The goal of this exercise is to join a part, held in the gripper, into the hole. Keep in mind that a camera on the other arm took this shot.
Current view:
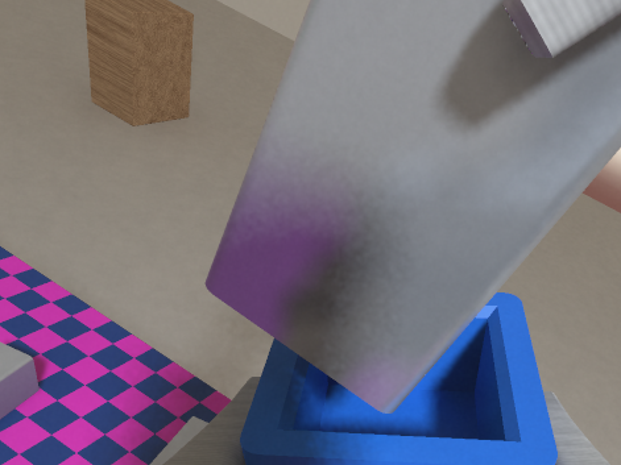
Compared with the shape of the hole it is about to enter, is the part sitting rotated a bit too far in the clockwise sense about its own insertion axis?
Yes

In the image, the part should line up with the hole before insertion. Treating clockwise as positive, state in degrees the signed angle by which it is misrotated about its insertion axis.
+17°

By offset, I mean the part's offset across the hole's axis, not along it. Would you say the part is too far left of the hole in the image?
Yes

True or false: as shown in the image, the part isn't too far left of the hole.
False

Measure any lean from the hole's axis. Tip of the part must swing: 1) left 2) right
2

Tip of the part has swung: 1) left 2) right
1

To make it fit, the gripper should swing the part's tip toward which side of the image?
Right

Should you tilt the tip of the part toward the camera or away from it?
toward

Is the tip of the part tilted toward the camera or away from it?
away

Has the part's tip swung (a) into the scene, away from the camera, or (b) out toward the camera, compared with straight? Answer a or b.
a

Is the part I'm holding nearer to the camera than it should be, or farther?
It's farther than it should be.

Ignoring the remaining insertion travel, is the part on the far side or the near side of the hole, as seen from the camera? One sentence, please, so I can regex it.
It is on the far side.
